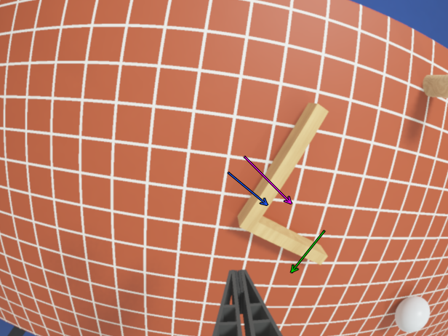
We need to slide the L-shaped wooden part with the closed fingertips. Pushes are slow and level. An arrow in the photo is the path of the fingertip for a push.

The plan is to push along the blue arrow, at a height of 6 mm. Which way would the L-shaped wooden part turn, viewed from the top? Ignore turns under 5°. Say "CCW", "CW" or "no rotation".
CCW
